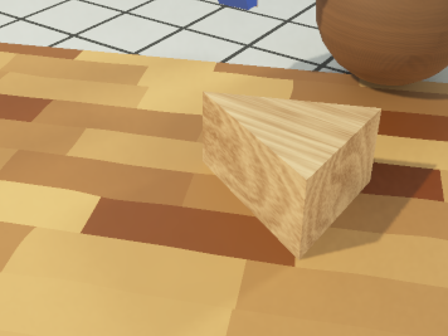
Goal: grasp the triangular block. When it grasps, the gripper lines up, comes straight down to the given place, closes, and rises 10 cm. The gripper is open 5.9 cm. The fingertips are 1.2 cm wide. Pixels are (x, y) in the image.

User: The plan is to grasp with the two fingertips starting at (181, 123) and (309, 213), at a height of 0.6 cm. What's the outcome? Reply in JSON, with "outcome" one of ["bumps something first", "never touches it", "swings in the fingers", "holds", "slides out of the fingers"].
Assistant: {"outcome": "bumps something first"}
